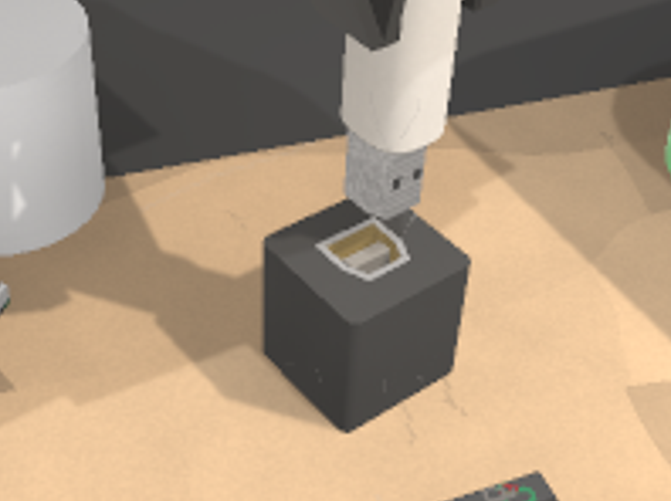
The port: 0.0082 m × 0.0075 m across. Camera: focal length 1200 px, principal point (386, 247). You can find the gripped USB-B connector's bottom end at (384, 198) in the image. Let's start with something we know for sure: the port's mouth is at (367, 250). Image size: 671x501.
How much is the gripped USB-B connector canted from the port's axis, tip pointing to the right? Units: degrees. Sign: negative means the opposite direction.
0.0

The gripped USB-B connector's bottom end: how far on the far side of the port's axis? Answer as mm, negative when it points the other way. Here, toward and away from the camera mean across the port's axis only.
3.4

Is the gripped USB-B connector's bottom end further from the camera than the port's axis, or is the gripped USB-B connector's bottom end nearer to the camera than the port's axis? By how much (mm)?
3.4 mm further
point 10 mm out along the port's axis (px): (372, 191)
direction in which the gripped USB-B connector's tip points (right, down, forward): [-0.08, 0.74, 0.66]
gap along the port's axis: 6.3 mm
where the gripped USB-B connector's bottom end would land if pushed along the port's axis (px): (381, 234)
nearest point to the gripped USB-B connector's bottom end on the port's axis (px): (370, 214)
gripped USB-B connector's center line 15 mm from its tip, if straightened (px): (394, 104)
